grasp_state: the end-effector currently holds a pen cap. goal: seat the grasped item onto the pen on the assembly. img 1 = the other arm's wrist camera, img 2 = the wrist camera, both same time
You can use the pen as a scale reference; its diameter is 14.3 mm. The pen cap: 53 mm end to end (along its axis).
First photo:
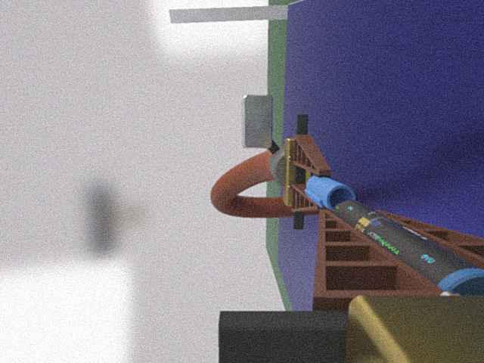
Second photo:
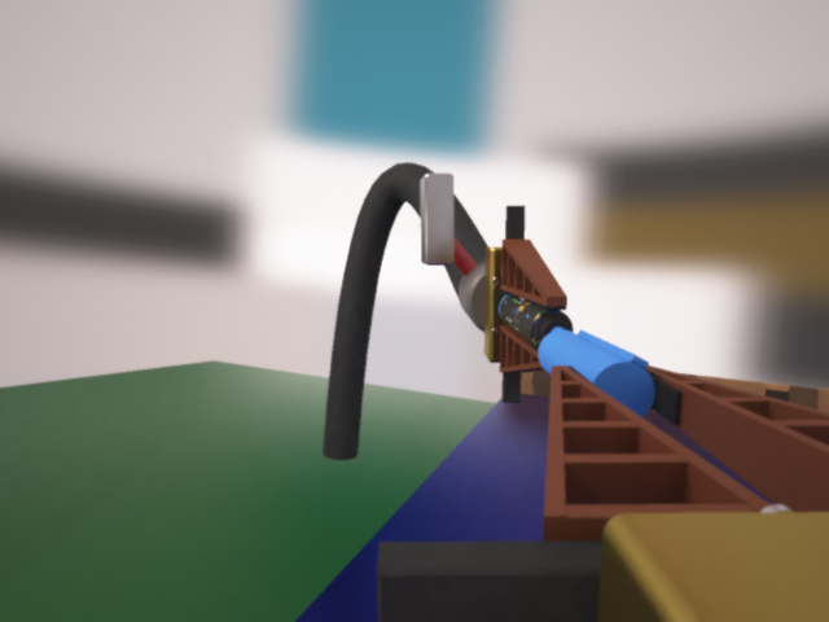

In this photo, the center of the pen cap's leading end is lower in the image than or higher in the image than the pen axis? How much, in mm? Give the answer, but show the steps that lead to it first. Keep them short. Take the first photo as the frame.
Leading end at (341, 199), pen at (340, 209)
Gap along the axis ≈ 10.3 mm
Pushed straight on, it lands at (347, 203)
Its miss has a component of 6.3 px toward the top of the picture
Scale that way ≈ 1.59 px/mm
Offset = 6.3 / 1.59 = 4.0 mm
Answer: Higher, 4.0 mm
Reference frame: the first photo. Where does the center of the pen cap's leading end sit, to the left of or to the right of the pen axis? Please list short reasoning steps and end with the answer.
Leading end at (341, 199), pen at (340, 209)
Gap along the axis ≈ 10.3 mm
Pushed straight on, it lands at (347, 203)
Its miss has a component of 6.9 px right
Scale that way ≈ 1.64 px/mm
Offset = 6.9 / 1.64 = 4.2 mm
Answer: Right
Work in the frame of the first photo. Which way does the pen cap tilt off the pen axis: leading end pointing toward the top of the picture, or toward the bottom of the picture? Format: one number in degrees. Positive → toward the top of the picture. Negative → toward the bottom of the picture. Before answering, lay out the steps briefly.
Leading end at (341, 199)
50 mm back along its center line: (318, 186)
If it were straight, that would be at (318, 185)
The difference has a component of 1.2 px toward the bottom of the picture
At about 1.18 px/mm, that's 1.2 / 1.18 = 1.0 mm
Its back end leans asin(1.0 / 50) = 1° that way, so its leading end points toward the top of the picture
Answer: 1
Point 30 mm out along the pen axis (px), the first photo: (324, 198)
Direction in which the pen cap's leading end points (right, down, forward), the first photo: [0.00, 0.15, -0.99]
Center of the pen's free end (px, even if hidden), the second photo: (562, 337)
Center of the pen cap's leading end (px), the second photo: (560, 352)
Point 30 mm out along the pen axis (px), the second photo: (589, 353)
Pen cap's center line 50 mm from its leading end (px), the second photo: (617, 390)
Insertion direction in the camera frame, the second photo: [0.00, -0.14, 0.99]
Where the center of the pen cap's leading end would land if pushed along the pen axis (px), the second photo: (553, 347)
